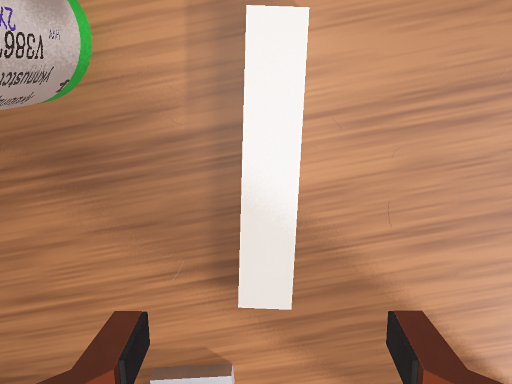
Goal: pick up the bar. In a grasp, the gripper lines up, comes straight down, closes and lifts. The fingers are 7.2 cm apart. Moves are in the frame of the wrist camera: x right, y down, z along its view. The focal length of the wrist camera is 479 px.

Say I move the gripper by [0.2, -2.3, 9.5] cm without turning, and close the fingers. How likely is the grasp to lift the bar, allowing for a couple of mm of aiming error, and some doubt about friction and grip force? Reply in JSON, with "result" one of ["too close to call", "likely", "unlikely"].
{"result": "likely"}
